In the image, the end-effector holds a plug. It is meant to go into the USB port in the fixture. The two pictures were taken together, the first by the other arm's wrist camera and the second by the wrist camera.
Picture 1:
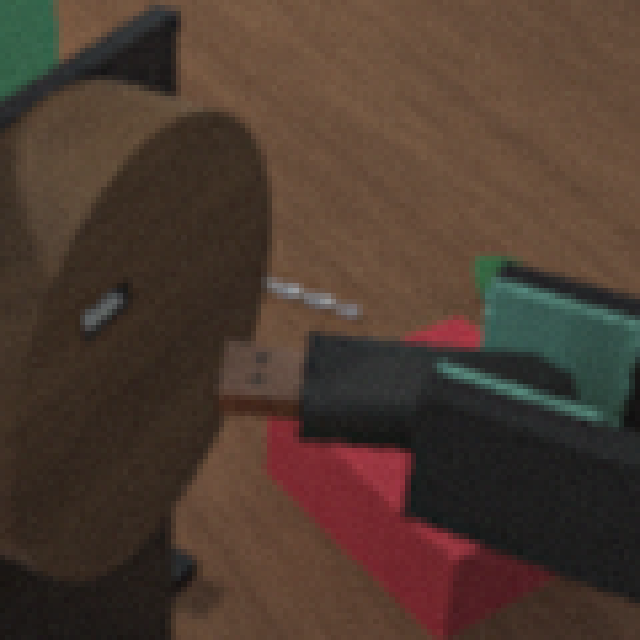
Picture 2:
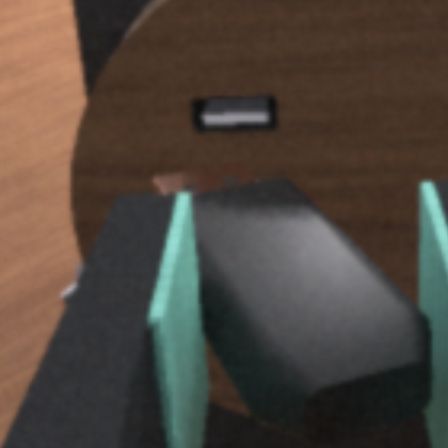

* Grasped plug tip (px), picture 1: (220, 376)
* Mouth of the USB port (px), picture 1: (107, 310)
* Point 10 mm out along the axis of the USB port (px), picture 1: (162, 330)
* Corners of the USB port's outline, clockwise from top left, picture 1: (84, 316), (128, 277), (129, 303), (85, 343)
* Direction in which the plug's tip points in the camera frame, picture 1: [-0.99, -0.10, 0.04]
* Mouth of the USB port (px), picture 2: (234, 114)
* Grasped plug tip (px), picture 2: (198, 184)
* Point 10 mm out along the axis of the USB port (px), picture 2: (229, 137)
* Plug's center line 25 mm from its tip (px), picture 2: (263, 266)
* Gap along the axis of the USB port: 22.1 mm
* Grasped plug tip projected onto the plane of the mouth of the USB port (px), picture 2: (214, 127)
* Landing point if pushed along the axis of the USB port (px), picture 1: (96, 330)
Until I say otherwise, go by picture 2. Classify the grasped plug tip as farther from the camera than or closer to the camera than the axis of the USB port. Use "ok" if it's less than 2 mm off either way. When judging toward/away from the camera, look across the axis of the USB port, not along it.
Farther
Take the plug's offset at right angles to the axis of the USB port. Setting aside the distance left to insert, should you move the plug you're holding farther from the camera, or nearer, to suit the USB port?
Nearer
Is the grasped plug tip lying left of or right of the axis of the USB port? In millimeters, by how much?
2.5 mm left
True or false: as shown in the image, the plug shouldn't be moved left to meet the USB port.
True
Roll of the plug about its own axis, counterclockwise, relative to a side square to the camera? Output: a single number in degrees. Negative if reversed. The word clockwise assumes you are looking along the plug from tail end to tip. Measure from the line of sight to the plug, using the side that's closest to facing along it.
-29.7
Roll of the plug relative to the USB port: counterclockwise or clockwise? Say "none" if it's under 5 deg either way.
none
